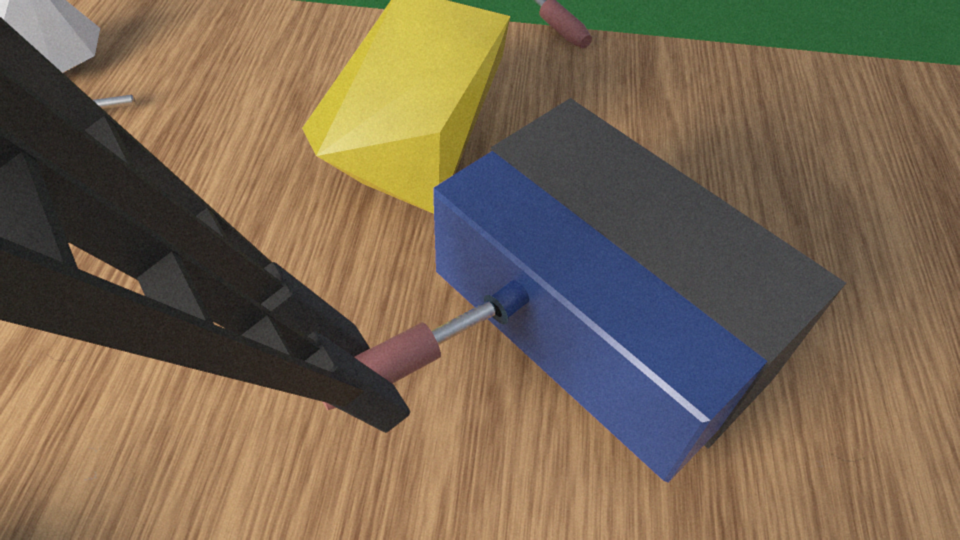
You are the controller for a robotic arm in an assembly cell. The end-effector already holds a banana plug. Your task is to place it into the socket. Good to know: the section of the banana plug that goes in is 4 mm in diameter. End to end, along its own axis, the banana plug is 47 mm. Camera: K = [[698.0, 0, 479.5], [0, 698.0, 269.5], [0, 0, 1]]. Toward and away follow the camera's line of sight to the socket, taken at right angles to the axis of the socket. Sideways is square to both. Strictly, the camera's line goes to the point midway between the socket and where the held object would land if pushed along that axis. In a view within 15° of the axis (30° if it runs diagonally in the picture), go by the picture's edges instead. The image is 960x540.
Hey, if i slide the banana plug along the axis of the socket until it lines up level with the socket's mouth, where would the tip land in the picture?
(496, 304)
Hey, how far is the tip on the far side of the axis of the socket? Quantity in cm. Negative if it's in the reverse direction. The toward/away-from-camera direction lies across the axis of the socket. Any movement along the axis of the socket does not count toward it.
-0.2
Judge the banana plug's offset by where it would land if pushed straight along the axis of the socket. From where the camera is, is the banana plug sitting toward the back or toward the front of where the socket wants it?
front
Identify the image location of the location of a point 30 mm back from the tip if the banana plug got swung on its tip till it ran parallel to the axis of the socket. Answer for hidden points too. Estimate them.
(398, 378)
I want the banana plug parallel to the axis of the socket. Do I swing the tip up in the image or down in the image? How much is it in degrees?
up, 8.6°
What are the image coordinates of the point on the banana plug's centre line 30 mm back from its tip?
(386, 363)
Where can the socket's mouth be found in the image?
(496, 309)
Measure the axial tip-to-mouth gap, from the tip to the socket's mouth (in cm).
0.1 cm
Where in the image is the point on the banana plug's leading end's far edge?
(491, 308)
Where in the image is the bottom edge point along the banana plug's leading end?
(495, 312)
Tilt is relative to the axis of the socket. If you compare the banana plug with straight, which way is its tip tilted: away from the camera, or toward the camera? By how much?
Toward the camera, 4.0 degrees
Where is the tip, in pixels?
(492, 307)
